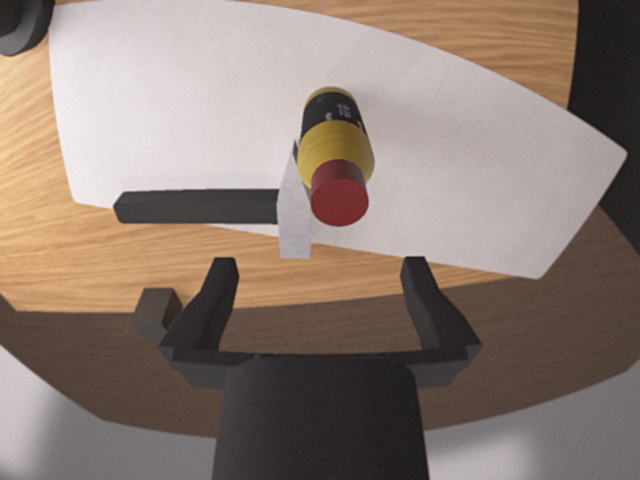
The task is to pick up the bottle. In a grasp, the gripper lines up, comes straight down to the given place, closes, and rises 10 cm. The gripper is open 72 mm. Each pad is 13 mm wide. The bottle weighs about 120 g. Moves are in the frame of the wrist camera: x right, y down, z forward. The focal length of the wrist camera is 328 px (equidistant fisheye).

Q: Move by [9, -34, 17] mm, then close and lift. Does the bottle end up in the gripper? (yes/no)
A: yes

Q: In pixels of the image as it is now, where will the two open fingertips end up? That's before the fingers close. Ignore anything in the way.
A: [265, 196] and [411, 196]

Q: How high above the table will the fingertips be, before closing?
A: 123 mm
